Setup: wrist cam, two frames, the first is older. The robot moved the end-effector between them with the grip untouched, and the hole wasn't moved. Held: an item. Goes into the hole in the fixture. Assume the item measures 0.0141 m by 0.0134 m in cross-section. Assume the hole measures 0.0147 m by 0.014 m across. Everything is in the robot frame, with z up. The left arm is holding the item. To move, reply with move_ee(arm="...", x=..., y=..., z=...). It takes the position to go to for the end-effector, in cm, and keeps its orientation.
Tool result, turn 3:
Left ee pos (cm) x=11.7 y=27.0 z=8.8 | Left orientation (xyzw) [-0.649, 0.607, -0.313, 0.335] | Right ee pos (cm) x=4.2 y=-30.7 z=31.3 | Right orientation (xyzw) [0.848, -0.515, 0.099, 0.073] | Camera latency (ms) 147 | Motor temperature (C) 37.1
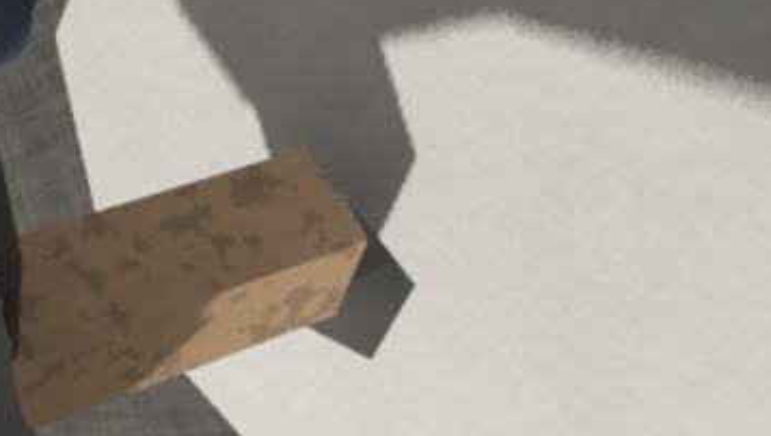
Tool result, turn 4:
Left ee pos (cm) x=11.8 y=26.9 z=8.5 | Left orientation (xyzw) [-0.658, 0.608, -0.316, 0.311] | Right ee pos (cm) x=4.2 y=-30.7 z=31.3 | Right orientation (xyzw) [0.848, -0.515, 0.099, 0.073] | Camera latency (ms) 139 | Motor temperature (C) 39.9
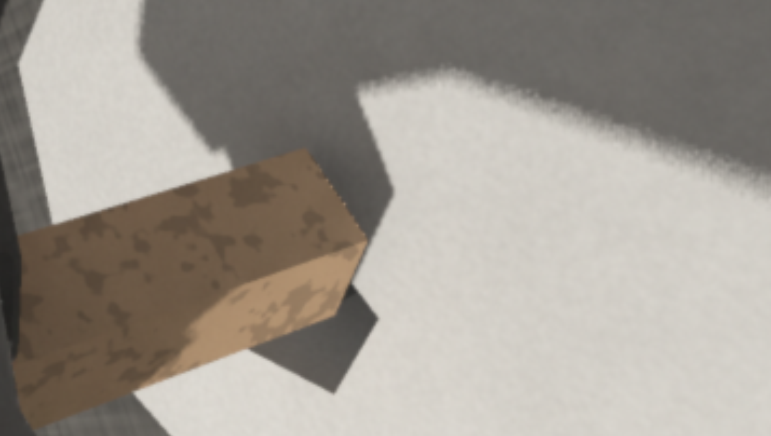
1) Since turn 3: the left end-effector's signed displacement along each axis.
x=0.1 y=-0.1 z=-0.3
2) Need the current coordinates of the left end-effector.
x=11.8 y=26.9 z=8.5
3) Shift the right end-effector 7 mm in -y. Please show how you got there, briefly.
Now at x=4.2 y=-30.7 z=31.3
Move by x=0.0 y=-0.7 z=0.0
x: 4.2 + 0.0 = 4.2
y: -30.7 - 0.7 = -31.4
z: 31.3 + 0.0 = 31.3
=> move_ee(arm="right", x=4.2, y=-31.4, z=31.3)
